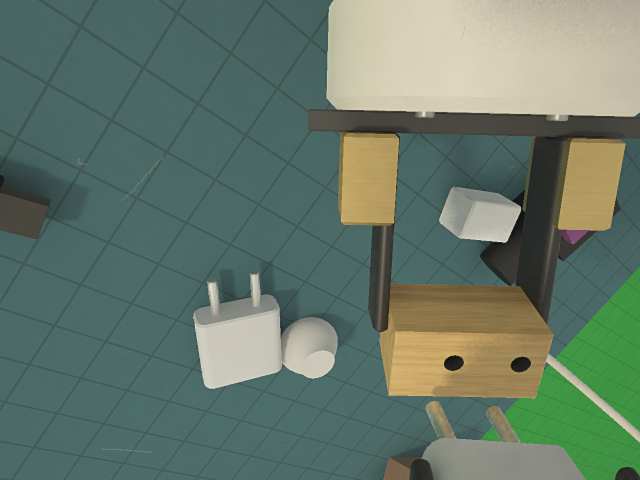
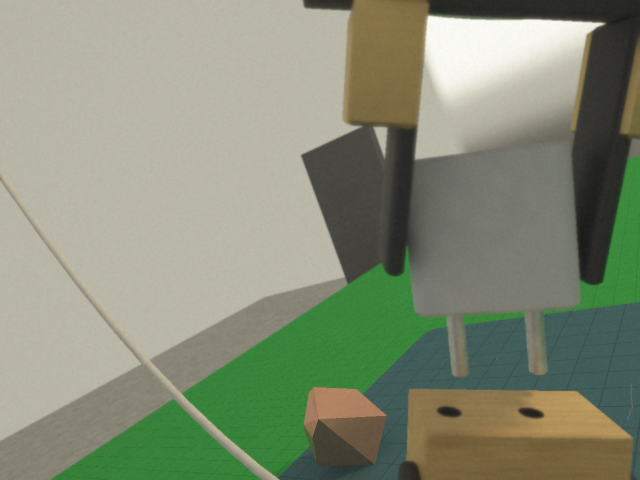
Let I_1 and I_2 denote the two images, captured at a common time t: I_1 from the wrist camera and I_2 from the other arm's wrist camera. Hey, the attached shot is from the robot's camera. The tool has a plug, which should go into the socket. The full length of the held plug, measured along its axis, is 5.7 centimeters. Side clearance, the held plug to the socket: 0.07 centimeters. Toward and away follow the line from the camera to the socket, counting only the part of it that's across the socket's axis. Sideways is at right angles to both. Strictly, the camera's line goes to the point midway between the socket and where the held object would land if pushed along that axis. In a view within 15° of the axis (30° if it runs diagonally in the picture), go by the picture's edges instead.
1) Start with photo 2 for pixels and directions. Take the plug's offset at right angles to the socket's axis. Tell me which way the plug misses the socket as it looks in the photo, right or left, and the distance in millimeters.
Right, 2 millimeters

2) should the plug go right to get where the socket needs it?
no

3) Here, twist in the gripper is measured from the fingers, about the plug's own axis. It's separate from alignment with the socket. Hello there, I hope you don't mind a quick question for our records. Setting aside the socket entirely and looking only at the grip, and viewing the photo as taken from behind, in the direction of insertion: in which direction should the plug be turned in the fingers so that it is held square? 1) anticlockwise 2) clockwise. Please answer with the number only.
1

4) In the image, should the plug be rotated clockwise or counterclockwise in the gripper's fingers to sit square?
counterclockwise

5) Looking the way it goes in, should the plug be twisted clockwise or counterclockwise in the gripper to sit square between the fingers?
It should be twisted counterclockwise in the gripper.

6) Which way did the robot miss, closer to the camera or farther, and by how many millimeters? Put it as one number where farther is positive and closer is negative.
+14 mm

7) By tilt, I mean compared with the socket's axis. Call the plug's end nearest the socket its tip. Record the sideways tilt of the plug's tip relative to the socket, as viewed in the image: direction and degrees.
Right, 7°

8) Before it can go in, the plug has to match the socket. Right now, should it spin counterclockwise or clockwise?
counterclockwise
